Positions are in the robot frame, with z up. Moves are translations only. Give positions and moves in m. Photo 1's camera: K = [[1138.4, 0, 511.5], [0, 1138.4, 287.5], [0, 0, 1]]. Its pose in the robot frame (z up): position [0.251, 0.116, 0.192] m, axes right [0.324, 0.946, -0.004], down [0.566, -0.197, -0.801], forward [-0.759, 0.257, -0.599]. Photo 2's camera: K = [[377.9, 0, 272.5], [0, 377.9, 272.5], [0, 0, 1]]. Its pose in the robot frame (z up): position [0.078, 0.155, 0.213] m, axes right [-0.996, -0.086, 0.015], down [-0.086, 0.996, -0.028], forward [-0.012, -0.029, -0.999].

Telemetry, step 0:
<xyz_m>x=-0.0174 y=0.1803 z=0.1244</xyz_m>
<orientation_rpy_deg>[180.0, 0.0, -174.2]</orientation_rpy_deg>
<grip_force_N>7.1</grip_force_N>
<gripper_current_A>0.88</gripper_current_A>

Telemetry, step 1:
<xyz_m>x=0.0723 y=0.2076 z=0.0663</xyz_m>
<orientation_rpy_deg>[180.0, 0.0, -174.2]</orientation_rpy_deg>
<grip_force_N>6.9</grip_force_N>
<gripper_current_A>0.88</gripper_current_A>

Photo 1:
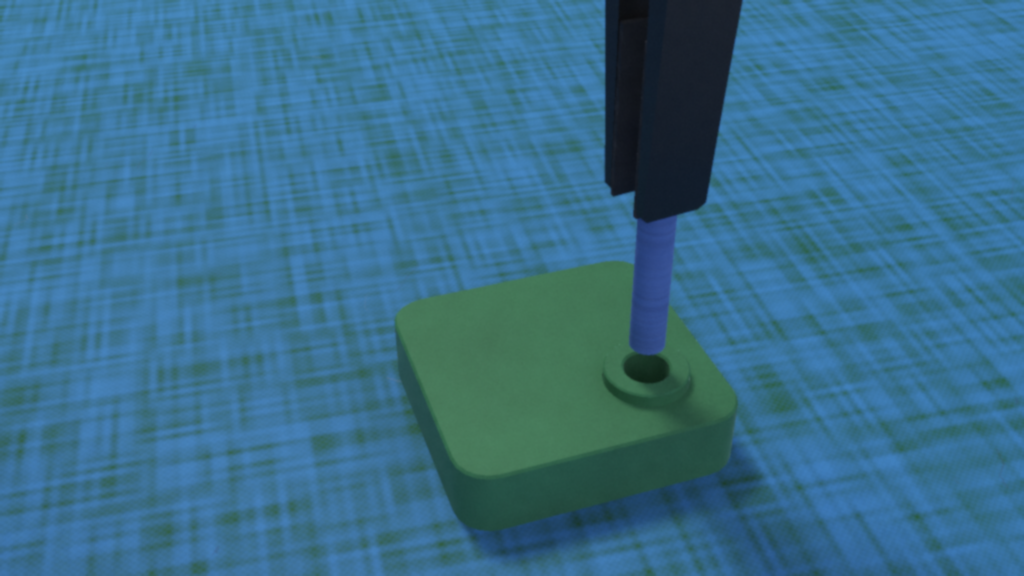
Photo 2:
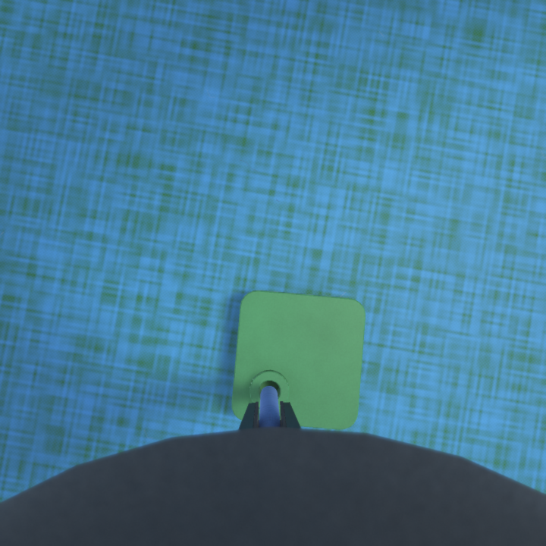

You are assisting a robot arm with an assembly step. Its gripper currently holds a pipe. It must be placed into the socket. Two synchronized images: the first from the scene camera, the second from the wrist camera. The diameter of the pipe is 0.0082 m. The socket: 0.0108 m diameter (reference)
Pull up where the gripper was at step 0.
x=-0.0174 y=0.1803 z=0.1244
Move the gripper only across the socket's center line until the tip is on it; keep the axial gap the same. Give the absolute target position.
x=0.0720 y=0.2082 z=0.0663
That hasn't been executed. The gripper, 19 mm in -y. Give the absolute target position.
x=0.0723 y=0.1886 z=0.0663
